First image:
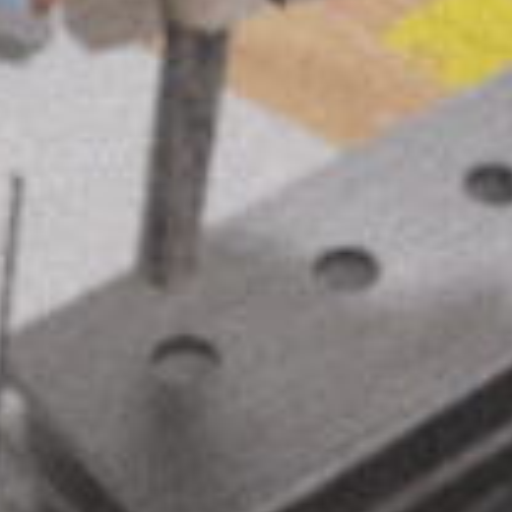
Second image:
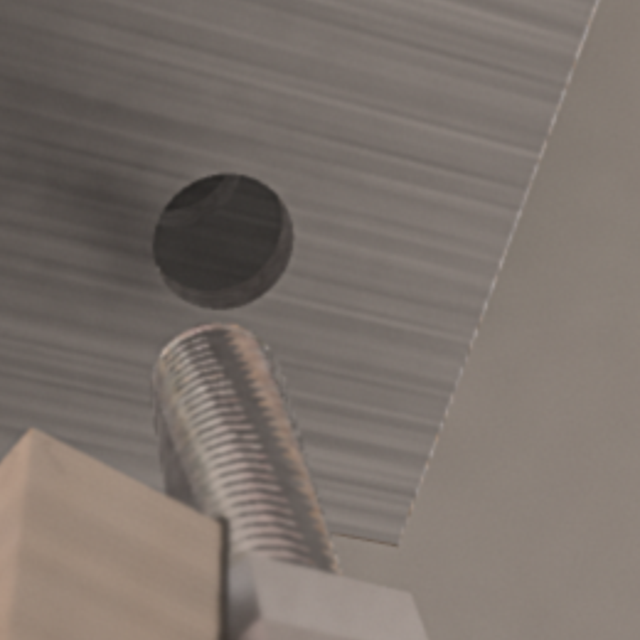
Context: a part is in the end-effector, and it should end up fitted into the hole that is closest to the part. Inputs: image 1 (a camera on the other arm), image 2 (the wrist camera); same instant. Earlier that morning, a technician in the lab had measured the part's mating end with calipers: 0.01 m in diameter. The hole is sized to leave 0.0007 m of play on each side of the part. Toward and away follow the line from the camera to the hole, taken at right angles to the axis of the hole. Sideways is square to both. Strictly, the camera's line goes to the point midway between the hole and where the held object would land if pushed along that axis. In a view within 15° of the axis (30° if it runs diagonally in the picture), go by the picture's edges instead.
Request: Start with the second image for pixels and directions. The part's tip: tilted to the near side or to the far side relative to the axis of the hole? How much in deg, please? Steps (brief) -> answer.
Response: If it were straight, the part would be seen about 26° from end-on
It's seen about 19° from end-on
Its tail end leans 26 - 19 = 7° to the near side, so its tip points to the far side
Answer: Far side, 7°
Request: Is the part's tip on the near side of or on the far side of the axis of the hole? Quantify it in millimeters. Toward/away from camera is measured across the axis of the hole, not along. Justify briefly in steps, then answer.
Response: The second image: tip at (215, 383), hole at (223, 242)
The first image: tip at (164, 272), hole at (185, 360)
Let g be the gap along the axis, d the offset away from the second image's camera, and s the offset to the right in the second image
s ≈ -5.6 mm
In the second image it looks 8.7 mm out along the axis: 0.39 g + 0.92 d + 0.04 s = 8.7
In the first image it looks 13.8 mm out along the axis: 0.68 g + 0.14 d - 0.72 s = 13.8
Solving: g = 13.6 mm, d = 4.0 mm
Answer: Far side, 4.0 mm
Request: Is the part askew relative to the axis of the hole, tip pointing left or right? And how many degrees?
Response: Right, 4°
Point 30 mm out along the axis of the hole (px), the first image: (180, 222)
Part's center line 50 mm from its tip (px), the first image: (200, 9)
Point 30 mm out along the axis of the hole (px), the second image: (309, 393)
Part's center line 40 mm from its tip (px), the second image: (264, 605)
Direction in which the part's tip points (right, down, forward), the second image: [-0.10, -0.40, 0.91]
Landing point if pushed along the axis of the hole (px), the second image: (183, 316)
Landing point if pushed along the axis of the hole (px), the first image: (166, 332)
